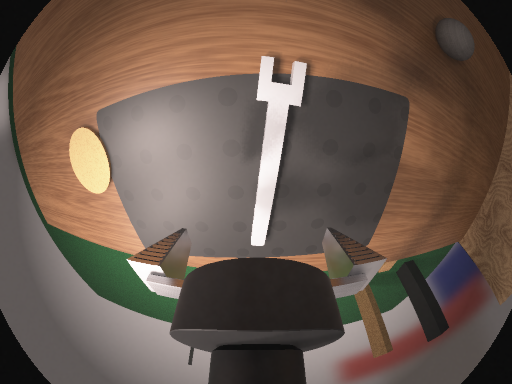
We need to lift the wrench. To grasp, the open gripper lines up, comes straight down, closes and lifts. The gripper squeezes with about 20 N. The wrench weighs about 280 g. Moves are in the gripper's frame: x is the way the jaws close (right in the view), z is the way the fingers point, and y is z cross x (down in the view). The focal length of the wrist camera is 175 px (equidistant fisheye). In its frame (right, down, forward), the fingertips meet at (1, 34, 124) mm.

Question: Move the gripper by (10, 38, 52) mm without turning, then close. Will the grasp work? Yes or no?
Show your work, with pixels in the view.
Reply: Open fingertips: (219, 228) and (311, 227)
Their height above the table: 14 mm
Way in: clear.
Between the pads: nothing. They close 4 mm short of it.
Answer: No

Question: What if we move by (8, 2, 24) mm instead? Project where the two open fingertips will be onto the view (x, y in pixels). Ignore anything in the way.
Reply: (206, 219) and (324, 218)

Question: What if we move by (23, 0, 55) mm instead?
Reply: (228, 198) and (328, 197)

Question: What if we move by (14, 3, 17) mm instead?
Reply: (211, 225) and (332, 223)
